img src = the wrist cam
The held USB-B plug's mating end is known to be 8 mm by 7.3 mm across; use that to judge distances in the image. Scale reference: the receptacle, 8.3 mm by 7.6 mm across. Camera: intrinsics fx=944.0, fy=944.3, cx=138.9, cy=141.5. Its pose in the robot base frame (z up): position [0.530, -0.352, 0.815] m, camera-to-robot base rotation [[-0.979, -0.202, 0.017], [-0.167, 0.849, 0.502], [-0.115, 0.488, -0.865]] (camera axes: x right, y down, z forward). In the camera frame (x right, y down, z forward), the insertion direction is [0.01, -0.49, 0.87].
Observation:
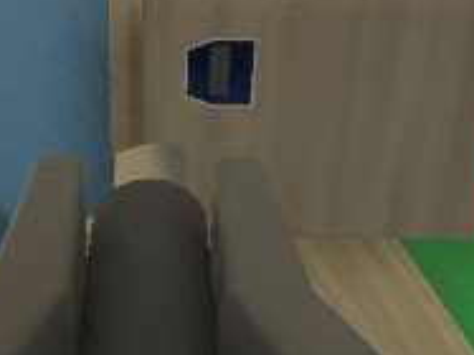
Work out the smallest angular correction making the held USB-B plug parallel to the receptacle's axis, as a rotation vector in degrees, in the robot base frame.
[0, 0, 0]
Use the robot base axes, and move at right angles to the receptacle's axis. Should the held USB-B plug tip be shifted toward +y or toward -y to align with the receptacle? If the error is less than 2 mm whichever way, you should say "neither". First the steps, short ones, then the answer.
Move to the right ≈ 8.4 mm, along [-0.96, -0.24, -0.10]
Move away from the viewer ≈ -4.6 mm, along [-0.25, 0.97, -0.01]
y: 8.4 × -0.24 + -4.6 × 0.97 = -6.5 mm
=> -y
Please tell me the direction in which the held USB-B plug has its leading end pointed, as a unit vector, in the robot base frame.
[0.09, 0.02, -1.00]
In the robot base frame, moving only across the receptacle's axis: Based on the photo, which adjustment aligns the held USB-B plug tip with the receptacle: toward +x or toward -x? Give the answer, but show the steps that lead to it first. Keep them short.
Move to the right ≈ 8.4 mm, along [-0.96, -0.24, -0.10]
Move away from the viewer ≈ -4.6 mm, along [-0.25, 0.97, -0.01]
x: 8.4 × -0.96 + -4.6 × -0.25 = -6.9 mm
=> -x
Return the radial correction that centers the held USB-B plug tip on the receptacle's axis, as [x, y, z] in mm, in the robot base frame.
[-7.0, -6.5, -0.8]
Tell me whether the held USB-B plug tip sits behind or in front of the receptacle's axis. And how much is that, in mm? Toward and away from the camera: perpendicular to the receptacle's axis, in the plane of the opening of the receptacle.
4.6 mm behind
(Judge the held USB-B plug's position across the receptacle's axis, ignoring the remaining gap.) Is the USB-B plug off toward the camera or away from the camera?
away from the camera
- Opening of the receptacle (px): (220, 73)
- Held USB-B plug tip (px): (150, 176)
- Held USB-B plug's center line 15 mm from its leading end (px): (149, 260)
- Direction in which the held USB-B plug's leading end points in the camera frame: [0.02, -0.49, 0.87]
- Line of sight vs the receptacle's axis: 26°
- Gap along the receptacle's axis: 14.6 mm
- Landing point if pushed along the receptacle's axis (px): (151, 112)
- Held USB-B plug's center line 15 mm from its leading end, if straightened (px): (150, 261)
